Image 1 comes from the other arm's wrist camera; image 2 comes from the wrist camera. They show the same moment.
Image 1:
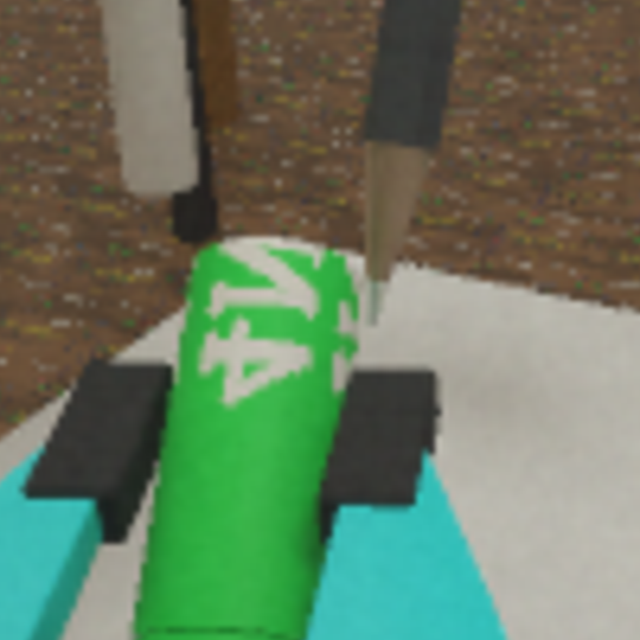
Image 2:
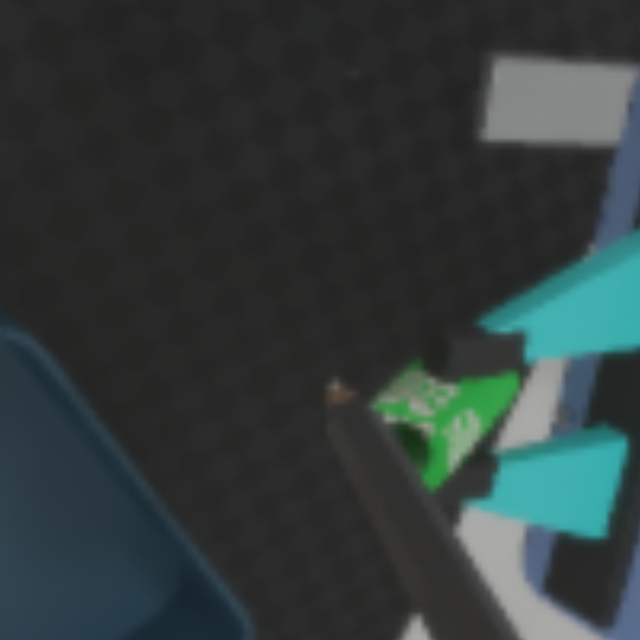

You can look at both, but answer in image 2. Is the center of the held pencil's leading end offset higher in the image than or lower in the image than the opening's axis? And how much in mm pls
higher, 12 mm
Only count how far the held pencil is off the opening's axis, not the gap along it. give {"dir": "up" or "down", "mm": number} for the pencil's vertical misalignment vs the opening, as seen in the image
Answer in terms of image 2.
{"dir": "up", "mm": 12}
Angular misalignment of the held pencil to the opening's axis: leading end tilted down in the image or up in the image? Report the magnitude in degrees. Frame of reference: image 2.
up, 1 degree
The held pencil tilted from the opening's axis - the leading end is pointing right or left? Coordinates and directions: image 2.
left
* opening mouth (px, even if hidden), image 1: [278, 276]
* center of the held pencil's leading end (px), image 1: [371, 324]
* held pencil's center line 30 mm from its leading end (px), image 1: [412, 65]
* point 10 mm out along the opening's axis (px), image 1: [289, 194]
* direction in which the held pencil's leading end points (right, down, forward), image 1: [-0.16, 0.99, -0.01]
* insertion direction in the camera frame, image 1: [-0.02, 0.87, -0.49]
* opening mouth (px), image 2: [400, 449]
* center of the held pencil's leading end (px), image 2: [333, 384]
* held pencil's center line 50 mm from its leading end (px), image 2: [390, 486]
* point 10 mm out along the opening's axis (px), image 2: [380, 470]
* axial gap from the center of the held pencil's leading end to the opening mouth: 0 mm
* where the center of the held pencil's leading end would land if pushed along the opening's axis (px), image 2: [333, 383]
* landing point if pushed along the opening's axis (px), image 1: [370, 327]
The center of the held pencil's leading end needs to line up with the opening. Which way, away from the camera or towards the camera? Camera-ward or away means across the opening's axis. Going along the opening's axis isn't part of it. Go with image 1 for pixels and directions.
towards
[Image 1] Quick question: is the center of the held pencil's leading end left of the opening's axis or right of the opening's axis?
right
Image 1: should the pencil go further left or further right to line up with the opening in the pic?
further left
